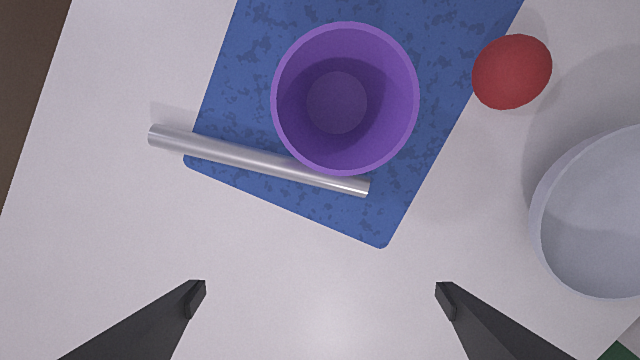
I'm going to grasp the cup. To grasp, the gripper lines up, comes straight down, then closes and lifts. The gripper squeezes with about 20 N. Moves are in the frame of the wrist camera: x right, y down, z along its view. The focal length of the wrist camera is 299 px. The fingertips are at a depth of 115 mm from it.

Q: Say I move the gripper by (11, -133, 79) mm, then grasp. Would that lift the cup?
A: No.
